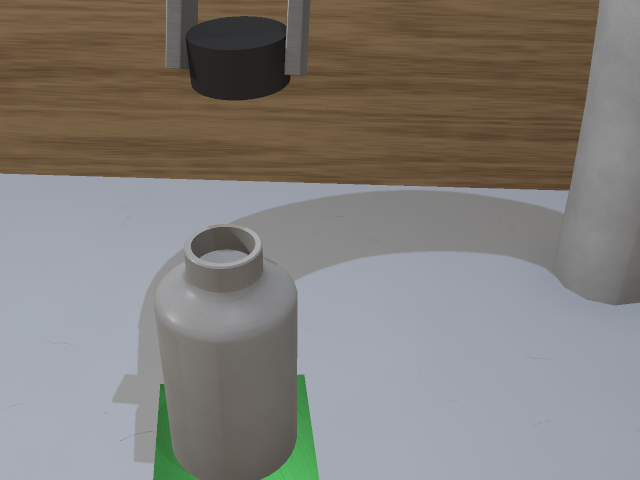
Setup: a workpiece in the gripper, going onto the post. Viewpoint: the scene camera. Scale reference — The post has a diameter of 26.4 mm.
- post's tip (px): [223, 244]
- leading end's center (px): [241, 80]
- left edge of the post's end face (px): [185, 246]
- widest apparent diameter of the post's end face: 75 px
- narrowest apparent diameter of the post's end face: 42 px
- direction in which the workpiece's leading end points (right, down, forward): [0.02, 0.83, 0.55]
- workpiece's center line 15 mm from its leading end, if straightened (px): [239, 35]
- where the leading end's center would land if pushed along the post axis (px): [246, 212]
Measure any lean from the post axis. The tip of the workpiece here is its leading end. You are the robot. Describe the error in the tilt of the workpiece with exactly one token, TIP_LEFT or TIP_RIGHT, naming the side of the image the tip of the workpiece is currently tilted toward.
TIP_RIGHT
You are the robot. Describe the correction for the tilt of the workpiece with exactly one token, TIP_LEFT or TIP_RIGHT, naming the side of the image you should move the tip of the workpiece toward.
TIP_LEFT
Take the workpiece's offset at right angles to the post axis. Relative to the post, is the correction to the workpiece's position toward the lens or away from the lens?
Toward the lens
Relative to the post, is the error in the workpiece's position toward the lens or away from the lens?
Away from the lens
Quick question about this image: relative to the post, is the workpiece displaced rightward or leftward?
It's displaced rightward.
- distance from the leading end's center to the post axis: 20.9 mm
